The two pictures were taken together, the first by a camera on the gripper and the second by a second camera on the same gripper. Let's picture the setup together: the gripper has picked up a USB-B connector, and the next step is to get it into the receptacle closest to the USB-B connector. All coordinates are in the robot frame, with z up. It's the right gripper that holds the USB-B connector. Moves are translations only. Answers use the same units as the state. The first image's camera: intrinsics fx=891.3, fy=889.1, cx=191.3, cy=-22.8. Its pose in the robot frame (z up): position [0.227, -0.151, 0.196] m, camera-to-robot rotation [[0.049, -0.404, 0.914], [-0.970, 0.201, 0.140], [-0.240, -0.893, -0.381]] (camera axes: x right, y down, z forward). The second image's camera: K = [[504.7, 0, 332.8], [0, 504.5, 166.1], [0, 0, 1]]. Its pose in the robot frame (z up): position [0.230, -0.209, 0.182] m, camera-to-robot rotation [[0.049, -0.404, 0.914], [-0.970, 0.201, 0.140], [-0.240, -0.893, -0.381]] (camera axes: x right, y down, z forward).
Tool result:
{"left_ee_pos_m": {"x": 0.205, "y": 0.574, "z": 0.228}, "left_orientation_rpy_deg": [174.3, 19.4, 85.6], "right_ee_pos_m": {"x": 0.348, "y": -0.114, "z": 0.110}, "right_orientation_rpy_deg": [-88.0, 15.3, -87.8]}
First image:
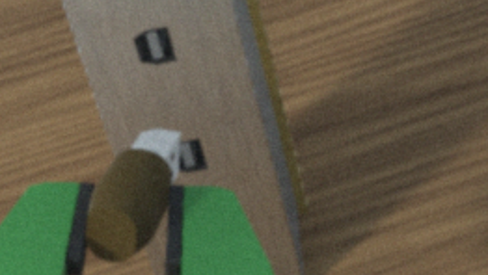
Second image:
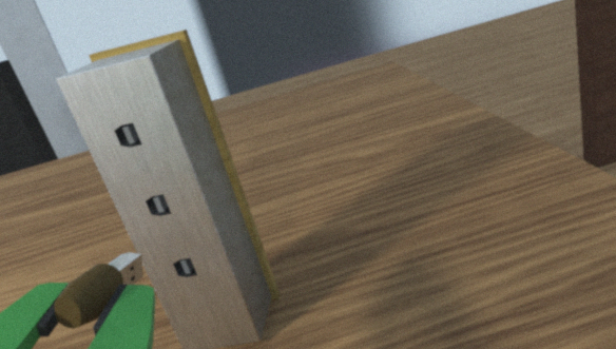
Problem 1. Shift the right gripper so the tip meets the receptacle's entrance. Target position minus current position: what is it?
{"x": 0.034, "y": 0.003, "z": 0.004}
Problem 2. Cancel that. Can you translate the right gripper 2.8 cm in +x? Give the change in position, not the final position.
{"x": 0.028, "y": 0.000, "z": 0.000}
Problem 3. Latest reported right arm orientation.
[-88.0, 15.3, -87.8]
